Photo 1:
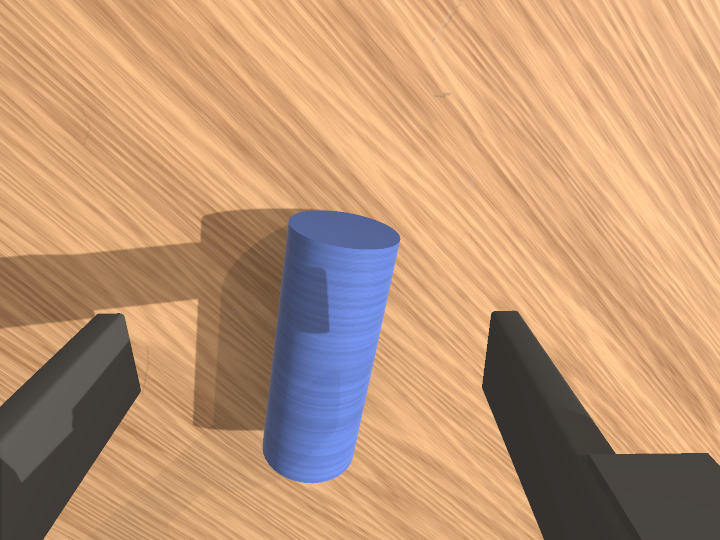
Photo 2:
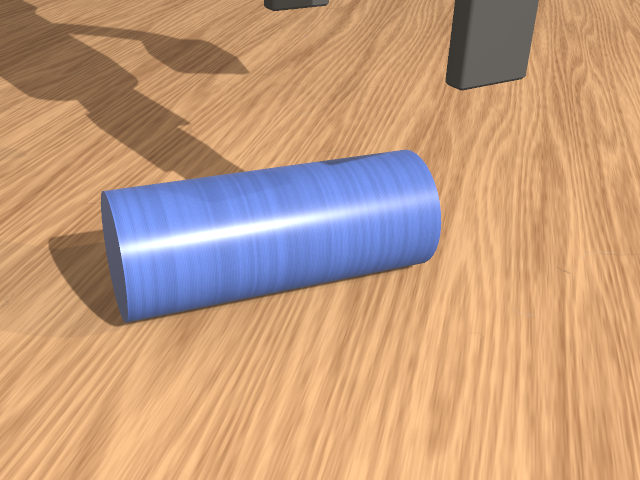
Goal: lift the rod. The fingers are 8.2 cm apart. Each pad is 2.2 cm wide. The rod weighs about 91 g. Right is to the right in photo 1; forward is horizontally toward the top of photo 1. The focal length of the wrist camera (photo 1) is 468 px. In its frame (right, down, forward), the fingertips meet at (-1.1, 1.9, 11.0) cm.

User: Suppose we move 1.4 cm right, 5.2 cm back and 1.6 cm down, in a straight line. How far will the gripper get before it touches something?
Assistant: All the way

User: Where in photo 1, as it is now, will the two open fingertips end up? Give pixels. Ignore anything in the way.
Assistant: (233, 467) and (498, 464)

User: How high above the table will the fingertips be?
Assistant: 5.6 cm
